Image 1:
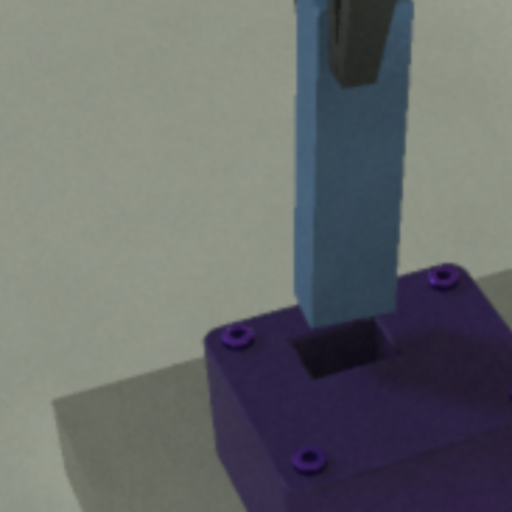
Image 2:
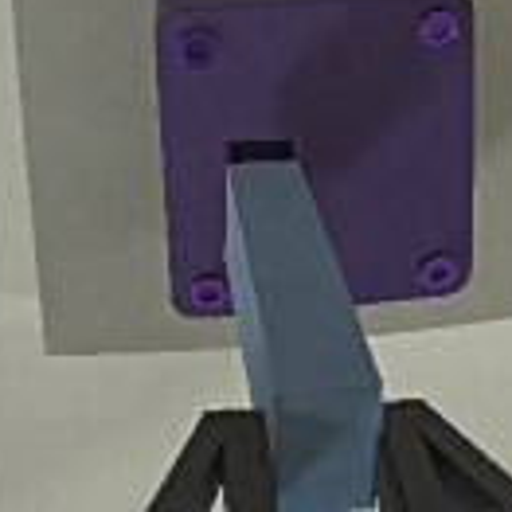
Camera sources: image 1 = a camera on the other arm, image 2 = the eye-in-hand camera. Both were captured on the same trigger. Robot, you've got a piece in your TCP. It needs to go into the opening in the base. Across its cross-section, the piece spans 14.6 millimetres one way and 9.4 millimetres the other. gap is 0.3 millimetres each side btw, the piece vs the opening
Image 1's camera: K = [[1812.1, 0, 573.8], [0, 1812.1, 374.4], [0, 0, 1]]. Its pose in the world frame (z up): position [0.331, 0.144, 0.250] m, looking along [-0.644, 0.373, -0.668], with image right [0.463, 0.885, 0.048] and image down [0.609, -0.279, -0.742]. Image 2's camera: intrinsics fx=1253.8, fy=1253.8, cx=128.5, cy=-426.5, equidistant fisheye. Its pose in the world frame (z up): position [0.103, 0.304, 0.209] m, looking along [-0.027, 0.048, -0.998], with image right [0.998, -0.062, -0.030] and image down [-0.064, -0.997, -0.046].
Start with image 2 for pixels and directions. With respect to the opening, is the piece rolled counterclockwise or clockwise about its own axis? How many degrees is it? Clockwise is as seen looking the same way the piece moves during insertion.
Clockwise, 3°
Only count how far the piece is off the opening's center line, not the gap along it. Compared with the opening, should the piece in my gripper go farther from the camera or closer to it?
It should go farther from the camera.
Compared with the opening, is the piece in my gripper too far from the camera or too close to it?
It's too close to the camera.
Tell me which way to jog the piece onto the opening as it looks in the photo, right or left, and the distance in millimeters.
Right, 1.3 millimeters
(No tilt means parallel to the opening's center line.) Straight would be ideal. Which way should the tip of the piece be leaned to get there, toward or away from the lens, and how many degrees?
Toward the lens, 3°
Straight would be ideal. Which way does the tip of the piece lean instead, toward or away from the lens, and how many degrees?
Away from the lens, 3°
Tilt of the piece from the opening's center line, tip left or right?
Left
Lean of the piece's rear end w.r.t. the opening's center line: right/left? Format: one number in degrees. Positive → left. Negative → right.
-2
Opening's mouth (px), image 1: (344, 346)
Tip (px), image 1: (344, 304)
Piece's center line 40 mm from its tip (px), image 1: (351, 104)
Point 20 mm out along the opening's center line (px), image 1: (340, 254)
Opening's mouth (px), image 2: (267, 189)
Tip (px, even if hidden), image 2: (261, 210)
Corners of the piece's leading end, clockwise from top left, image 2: (229, 165), (294, 162), (292, 254), (228, 256)
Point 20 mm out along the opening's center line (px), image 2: (279, 256)
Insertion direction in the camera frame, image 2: [0.03, 0.05, 1.00]
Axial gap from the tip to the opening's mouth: 8.0 mm
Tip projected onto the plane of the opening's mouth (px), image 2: (257, 185)
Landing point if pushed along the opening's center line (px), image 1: (345, 340)
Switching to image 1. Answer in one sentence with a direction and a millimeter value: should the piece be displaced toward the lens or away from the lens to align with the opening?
It should be displaced 1.6 mm toward the lens.
